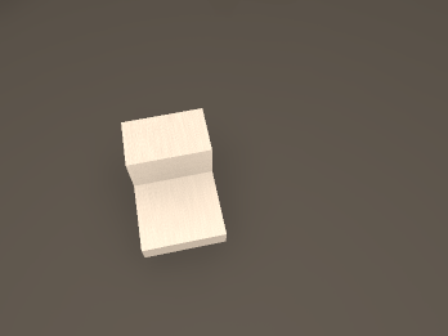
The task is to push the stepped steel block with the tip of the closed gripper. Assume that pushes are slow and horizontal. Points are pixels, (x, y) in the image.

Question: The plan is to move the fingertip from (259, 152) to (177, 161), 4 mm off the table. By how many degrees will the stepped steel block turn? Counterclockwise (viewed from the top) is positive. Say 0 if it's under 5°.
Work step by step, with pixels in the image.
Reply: In the image, it goes mostly left.
The center of mass is at (172, 171). Projected to the push's height, it's at (173, 180).
The push's line passes above the center of mass.
Pushing left, above the center of mass, turns it counterclockwise.
Answer: 33
